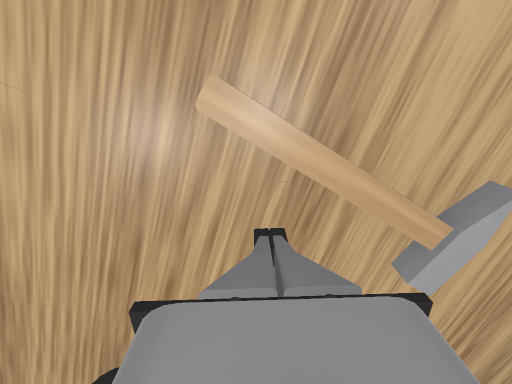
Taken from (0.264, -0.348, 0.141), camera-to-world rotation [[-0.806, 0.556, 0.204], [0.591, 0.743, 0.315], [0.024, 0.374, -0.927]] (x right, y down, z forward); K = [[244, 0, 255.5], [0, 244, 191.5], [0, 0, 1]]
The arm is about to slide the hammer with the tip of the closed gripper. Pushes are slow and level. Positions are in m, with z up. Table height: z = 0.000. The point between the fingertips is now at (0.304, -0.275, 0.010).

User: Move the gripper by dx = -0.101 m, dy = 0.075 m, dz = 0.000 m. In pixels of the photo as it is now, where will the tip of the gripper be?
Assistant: (465, 234)

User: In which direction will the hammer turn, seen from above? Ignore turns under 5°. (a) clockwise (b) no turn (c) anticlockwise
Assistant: a
